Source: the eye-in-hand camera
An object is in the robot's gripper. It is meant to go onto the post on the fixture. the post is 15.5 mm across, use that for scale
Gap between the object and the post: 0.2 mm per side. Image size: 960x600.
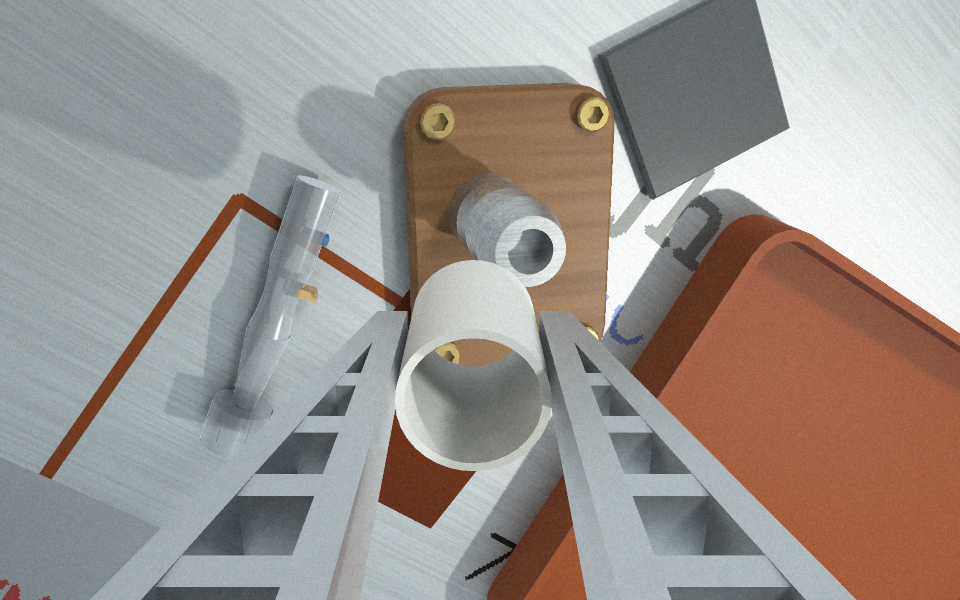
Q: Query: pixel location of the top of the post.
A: (530, 251)

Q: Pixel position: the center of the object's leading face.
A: (473, 317)

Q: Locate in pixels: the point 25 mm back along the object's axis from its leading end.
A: (473, 391)

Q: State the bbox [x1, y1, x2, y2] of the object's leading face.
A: [413, 259, 533, 372]

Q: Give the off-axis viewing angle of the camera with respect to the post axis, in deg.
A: 24 degrees

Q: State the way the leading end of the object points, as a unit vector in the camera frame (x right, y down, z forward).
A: [0.00, -0.33, 0.95]

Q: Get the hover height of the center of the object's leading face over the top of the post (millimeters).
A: 11.3 mm

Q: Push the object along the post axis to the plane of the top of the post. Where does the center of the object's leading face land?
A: (457, 293)

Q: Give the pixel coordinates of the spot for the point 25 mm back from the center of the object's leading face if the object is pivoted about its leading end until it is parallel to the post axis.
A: (522, 391)

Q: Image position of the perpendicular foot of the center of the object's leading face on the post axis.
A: (553, 272)

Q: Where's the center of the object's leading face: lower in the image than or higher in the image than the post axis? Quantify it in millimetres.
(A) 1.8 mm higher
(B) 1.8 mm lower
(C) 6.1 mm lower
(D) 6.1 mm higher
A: C

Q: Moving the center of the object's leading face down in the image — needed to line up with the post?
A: no

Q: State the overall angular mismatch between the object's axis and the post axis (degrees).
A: 14 degrees
